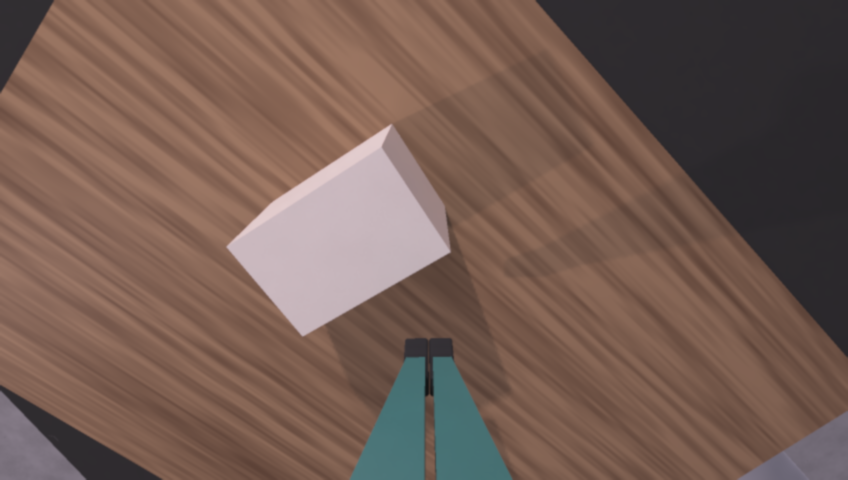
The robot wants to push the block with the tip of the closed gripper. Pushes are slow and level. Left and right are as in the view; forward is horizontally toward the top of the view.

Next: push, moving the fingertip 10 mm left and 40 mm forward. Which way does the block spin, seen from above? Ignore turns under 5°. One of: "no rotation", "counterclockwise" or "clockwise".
counterclockwise
